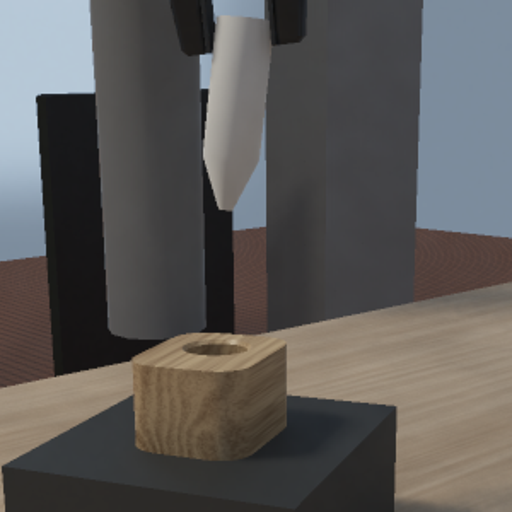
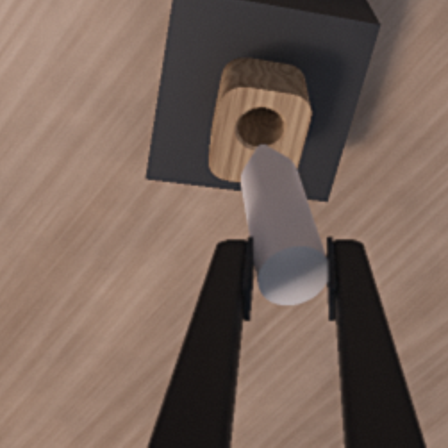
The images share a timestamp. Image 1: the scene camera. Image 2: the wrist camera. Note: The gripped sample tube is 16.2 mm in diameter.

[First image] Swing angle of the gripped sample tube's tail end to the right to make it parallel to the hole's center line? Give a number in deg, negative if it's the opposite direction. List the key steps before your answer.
Tip at (225, 209)
50 mm back along its center line: (244, 27)
If it were straight, that would be at (222, 26)
The difference has a component of 22.2 px to the right
At about 3.63 px/mm, that's 22.2 / 3.63 = 6.1 mm
Its tail end leans asin(6.1 / 50) = 7° that way, so its tip points to the left
Answer: -7
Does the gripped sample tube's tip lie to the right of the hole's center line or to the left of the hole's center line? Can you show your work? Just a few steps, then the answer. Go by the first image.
Tip at (225, 209), hole at (216, 347)
Gap along the axis ≈ 36.8 mm
Pushed straight in, it lands at (227, 334)
Its miss has a component of 11.4 px to the right
Scale that way ≈ 3.43 px/mm
Offset = 11.4 / 3.43 = 3.3 mm
Answer: right
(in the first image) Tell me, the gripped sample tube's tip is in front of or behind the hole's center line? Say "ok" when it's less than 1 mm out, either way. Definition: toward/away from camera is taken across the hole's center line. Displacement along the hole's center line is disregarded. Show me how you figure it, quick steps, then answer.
The first image: tip at (225, 209), hole at (216, 347)
The second image: tip at (262, 150), hole at (261, 129)
Let g be the gap along the axis, d the offset away from the first image's camera, and s the offset to the right in the first image
s ≈ 3.3 mm
In the first image it looks 39.5 mm out along the axis: 0.97 g + 0.23 d = 39.5
In the second image it looks 6.4 mm out along the axis: 0.55 g - 0.82 d - 0.16 s = 6.4
Solving: g = 36.9 mm, d = 16.3 mm
Answer: behind
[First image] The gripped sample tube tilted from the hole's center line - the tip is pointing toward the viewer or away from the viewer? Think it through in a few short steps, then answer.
If it were straight, the gripped sample tube would be seen about 84° from end-on
It's seen about 86° from end-on
Its tail end leans 86 - 84 = 2° away from the viewer, so its tip points toward the viewer
Answer: toward
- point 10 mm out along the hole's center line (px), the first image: (216, 312)
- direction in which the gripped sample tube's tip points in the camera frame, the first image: [-0.10, 0.96, 0.26]
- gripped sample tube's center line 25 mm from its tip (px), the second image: (275, 200)
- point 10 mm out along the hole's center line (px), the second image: (261, 144)
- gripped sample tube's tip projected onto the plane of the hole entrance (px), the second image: (260, 90)
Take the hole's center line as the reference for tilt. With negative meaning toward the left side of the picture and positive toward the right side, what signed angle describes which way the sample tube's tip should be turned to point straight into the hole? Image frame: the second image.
+7°
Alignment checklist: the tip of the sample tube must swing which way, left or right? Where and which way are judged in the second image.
right
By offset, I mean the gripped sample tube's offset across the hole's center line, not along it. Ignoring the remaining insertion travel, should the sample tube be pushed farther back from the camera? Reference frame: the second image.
Yes.
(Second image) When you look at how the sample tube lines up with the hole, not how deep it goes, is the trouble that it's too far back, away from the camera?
No
